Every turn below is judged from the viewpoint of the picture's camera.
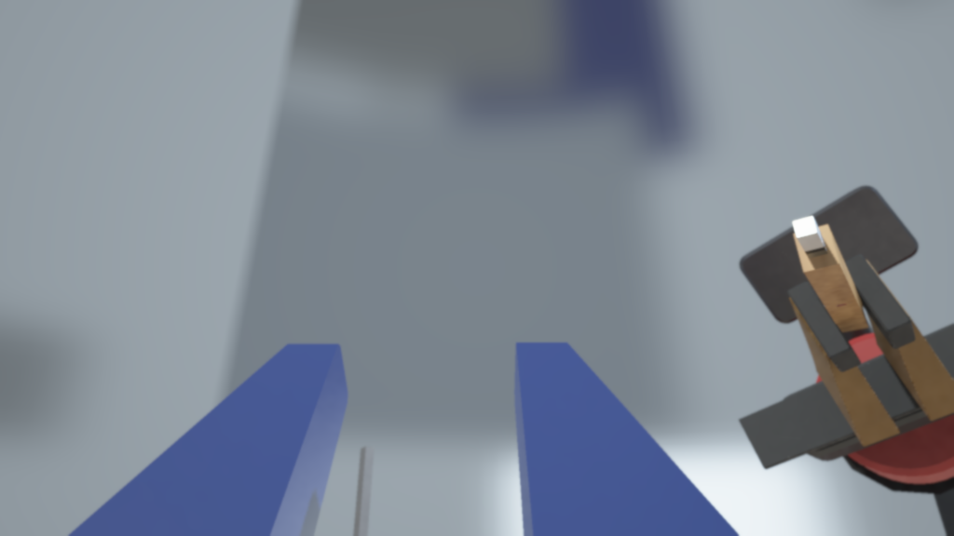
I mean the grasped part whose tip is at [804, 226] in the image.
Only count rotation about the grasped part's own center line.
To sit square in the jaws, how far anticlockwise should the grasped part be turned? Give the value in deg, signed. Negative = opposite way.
+16
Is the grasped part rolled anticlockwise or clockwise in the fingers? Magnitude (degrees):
clockwise, 16°
